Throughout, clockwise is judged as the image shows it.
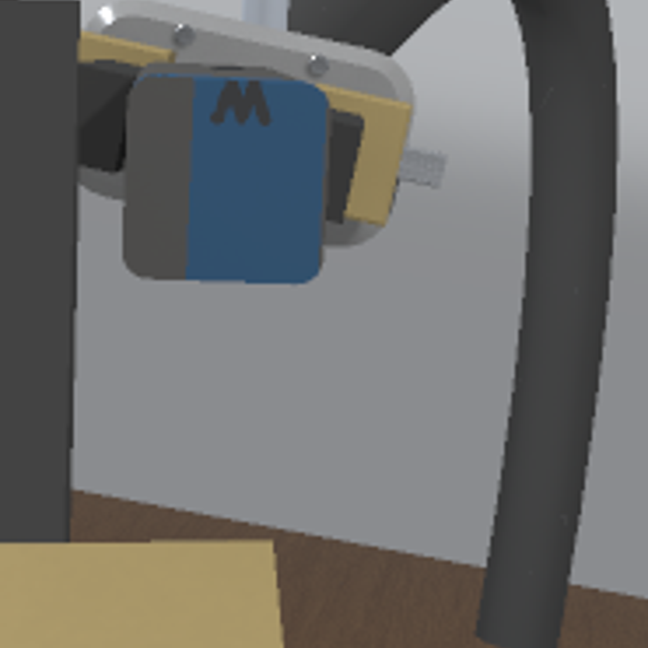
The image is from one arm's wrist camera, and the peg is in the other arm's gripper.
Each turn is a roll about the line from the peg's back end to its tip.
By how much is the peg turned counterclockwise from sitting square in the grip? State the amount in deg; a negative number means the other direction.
10
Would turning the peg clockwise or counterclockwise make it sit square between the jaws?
clockwise
